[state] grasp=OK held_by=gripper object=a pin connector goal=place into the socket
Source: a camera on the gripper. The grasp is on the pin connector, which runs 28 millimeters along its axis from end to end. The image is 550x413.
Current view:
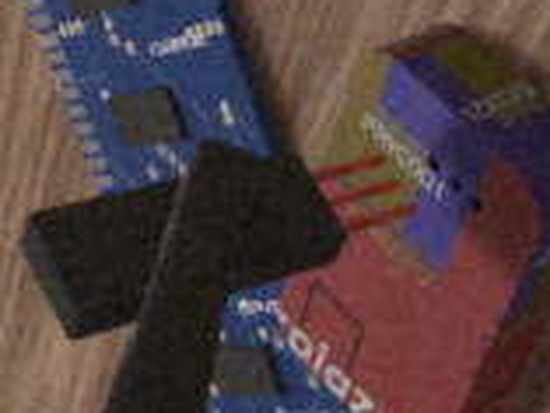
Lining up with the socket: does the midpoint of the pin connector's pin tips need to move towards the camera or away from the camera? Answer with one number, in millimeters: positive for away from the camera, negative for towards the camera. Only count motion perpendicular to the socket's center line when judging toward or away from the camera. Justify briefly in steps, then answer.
Tip at [397, 183], socket at [454, 185]
Gap along the axis ≈ 4.1 mm
Pushed straight in, it lands at [434, 165]
Its miss has a component of 8.2 px away from the camera
Scale that way ≈ 7.82 px/mm
Offset = 8.2 / 7.82 = 1.0 mm
So: -1.0

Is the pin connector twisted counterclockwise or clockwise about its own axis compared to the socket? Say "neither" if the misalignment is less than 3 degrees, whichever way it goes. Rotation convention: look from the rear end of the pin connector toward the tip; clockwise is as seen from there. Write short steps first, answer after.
Across its tip, its midline runs from [379, 154] to [416, 213]
Matched to the socket, that would run from [378, 157] to [417, 210]
So it's rolled about 6° clockwise
So: clockwise

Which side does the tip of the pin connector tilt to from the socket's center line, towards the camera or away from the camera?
towards

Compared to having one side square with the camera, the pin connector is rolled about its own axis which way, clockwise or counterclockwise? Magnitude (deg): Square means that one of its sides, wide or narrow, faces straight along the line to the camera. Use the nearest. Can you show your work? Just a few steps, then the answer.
Across its tip, its midline runs from [379, 154] to [416, 213]
Square to the camera, that would run from [387, 147] to [407, 220]
So it's rolled about 30° counterclockwise
So: counterclockwise, 30 degrees

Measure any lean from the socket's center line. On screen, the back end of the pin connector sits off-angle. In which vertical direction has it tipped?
Up
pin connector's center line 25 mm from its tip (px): [95, 265]
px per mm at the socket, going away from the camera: 7.9
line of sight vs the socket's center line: 51 degrees
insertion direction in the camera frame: [0.59, -0.35, 0.73]
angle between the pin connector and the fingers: 51 degrees
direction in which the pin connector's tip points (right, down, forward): [0.72, -0.21, 0.67]
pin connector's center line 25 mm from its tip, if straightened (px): [132, 316]
